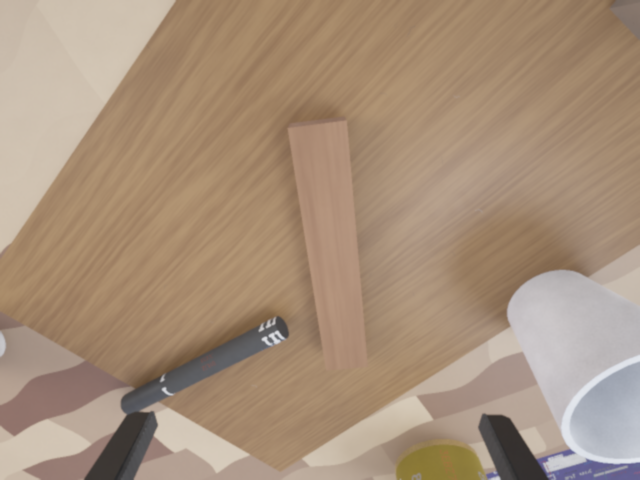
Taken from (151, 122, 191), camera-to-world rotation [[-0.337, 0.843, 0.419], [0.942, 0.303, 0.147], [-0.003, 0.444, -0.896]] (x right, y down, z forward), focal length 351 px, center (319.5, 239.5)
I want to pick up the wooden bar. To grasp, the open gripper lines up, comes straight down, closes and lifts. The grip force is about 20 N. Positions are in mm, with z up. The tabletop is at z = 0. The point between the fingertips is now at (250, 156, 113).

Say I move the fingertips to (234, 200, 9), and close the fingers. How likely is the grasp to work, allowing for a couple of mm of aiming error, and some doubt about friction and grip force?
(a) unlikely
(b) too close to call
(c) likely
b
